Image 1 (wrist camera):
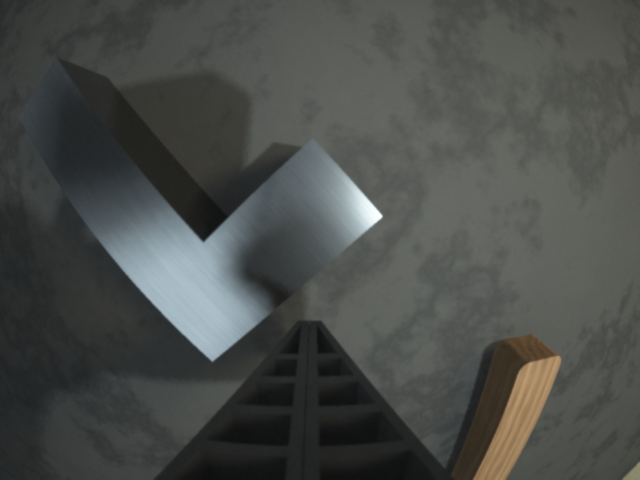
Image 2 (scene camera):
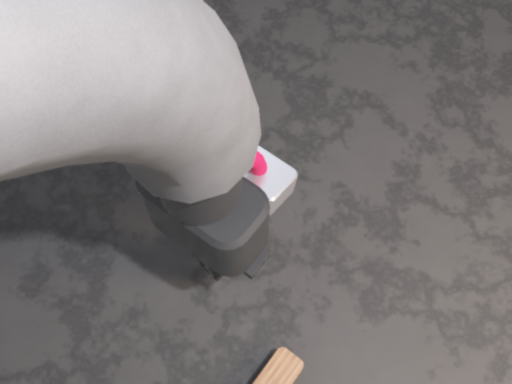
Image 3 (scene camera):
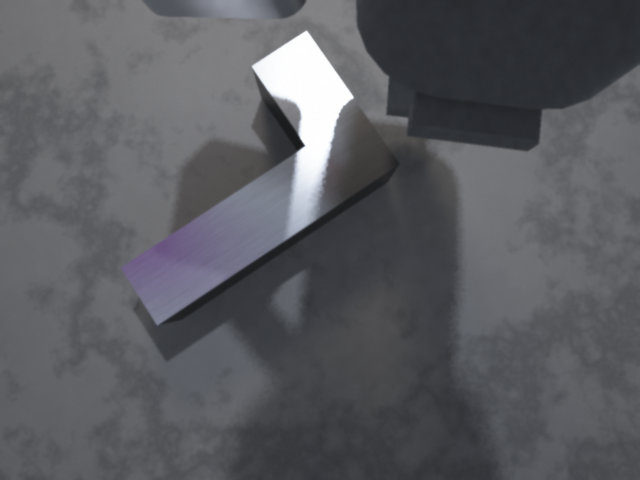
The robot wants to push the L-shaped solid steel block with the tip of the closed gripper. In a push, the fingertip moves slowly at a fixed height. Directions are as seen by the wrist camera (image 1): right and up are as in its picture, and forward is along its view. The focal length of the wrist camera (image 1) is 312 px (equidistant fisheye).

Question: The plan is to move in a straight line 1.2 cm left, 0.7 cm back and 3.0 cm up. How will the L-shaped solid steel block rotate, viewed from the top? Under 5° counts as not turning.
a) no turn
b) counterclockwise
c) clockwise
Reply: b

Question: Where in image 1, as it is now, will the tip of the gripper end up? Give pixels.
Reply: (271, 249)

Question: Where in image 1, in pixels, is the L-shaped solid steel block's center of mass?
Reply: (174, 199)
